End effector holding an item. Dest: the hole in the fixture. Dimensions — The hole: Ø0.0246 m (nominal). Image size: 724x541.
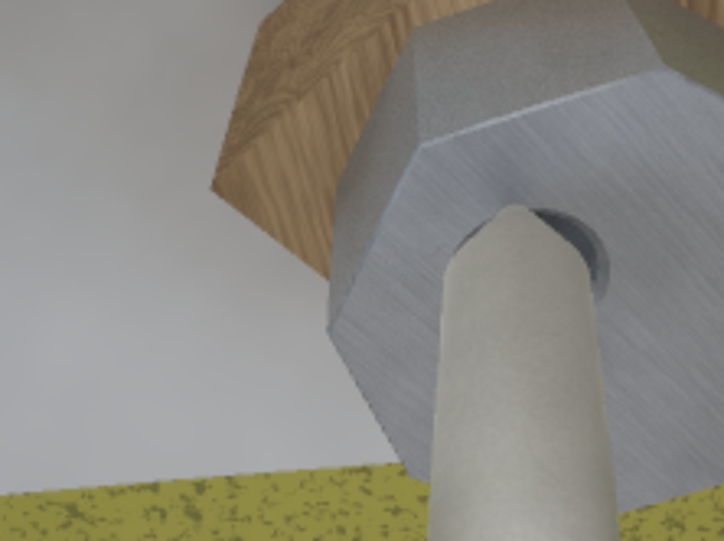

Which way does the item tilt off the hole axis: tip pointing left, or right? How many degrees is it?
5.2° right
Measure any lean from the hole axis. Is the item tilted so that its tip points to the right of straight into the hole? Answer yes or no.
yes
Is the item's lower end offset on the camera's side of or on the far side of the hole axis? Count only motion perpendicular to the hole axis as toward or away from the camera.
Camera's side
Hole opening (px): (529, 278)
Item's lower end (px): (515, 218)
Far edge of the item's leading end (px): (518, 232)
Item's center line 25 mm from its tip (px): (517, 310)
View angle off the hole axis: 35.0°
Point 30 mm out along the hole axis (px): (551, 390)
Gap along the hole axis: 4 mm
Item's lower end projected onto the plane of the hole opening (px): (513, 206)
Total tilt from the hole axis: 5.3°
